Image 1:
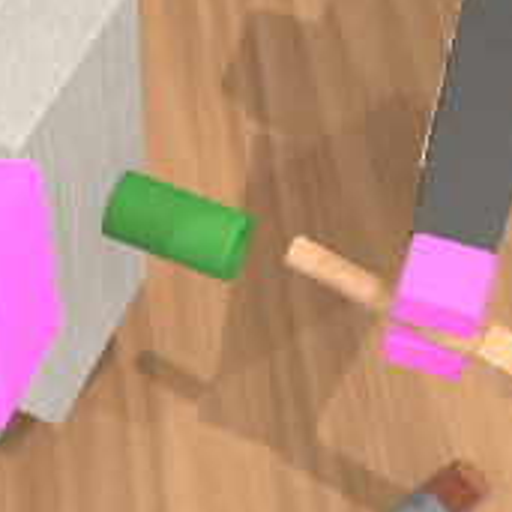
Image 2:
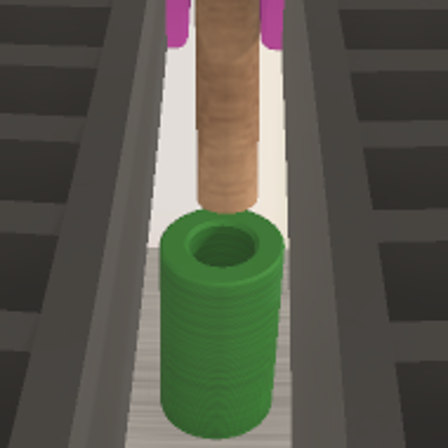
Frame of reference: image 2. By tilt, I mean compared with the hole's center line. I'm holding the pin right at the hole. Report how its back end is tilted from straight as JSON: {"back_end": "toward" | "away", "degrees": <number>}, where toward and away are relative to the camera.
{"back_end": "away", "degrees": 8.2}

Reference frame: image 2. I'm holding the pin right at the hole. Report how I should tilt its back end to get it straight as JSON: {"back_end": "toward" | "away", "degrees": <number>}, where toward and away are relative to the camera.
{"back_end": "toward", "degrees": 8.2}

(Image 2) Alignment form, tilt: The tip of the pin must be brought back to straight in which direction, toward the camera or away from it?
The tip must be brought back 8.2° away from the camera.

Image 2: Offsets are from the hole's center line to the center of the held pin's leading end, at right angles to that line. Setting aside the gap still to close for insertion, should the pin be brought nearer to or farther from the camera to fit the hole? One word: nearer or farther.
farther

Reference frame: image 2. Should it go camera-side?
No.
